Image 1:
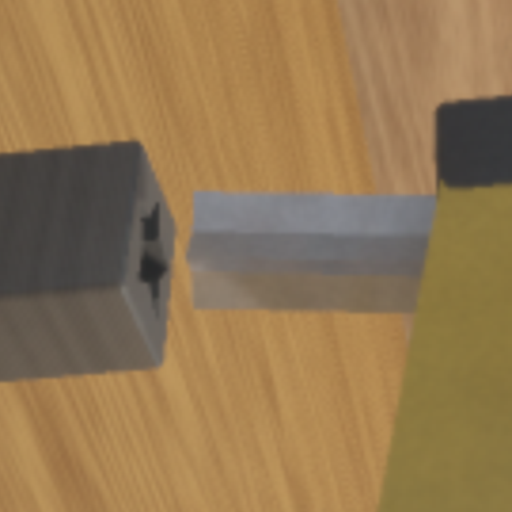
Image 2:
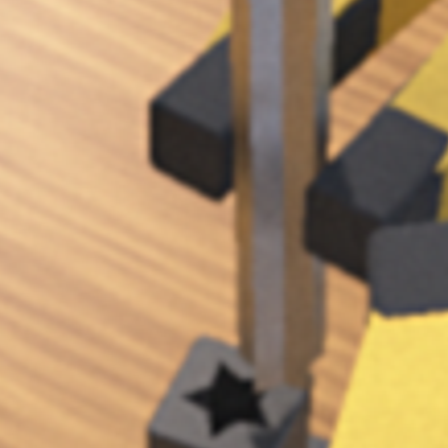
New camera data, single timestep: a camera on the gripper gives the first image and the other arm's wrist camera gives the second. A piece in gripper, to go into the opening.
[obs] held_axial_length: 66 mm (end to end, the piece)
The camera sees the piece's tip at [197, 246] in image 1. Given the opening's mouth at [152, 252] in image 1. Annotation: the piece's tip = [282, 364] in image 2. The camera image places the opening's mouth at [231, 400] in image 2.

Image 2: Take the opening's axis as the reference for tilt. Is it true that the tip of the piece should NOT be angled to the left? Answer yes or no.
no
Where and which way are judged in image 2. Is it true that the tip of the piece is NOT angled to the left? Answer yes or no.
yes
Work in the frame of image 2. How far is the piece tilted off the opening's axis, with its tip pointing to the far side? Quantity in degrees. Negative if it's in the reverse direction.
-5.8
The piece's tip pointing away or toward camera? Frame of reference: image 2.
toward
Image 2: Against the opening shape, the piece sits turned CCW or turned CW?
CW
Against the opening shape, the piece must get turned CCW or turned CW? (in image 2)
CCW
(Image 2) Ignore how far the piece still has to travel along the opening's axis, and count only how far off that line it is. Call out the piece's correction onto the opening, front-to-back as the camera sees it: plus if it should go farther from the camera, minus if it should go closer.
-1.1 mm
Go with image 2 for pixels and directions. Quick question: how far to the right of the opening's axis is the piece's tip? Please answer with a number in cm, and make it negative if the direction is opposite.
0.55
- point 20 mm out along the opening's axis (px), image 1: [366, 232]
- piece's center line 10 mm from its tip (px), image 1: [309, 249]
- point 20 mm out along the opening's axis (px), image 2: [234, 286]
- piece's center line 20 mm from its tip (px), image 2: [281, 233]
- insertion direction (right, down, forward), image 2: [-0.05, 0.71, 0.70]
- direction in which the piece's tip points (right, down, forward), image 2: [-0.01, 0.78, 0.63]
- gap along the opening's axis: 0.55 cm
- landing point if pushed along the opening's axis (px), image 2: [280, 394]
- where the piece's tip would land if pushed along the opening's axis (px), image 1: [136, 252]
